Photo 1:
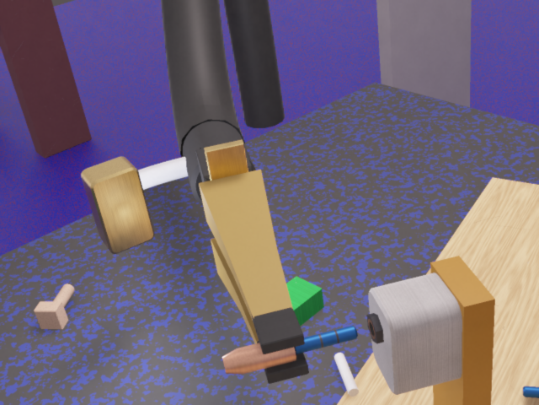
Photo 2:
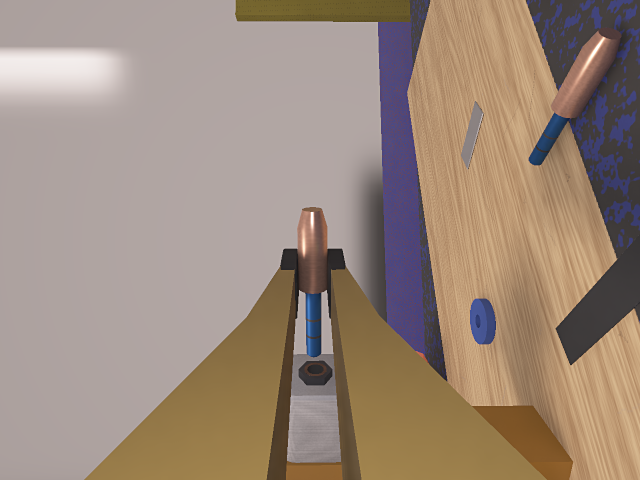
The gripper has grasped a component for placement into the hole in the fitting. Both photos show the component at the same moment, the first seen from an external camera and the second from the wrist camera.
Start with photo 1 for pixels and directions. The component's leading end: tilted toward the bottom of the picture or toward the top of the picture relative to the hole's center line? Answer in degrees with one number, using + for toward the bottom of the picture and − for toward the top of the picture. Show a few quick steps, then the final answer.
Leading end at (356, 331)
50 mm back along its center line: (249, 358)
If it were straight, that would be at (249, 358)
The difference has a component of 0.2 px toward the bottom of the picture
At about 2.29 px/mm, that's 0.2 / 2.29 = 0.1 mm
Its back end leans asin(0.1 / 50) = 0° that way
Final answer: 0
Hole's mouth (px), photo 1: (371, 329)
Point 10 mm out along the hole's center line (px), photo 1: (350, 334)
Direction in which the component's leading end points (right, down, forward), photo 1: [0.97, -0.22, 0.12]
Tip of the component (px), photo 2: (314, 354)
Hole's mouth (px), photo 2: (315, 369)
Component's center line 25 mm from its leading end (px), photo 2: (313, 299)
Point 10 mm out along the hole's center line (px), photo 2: (315, 348)
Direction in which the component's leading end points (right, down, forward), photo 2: [0.01, 0.95, 0.30]
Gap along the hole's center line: 7.4 mm
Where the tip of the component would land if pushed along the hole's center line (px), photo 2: (314, 369)
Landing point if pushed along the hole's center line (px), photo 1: (371, 327)
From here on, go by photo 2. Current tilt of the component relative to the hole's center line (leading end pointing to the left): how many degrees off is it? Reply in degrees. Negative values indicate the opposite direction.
0
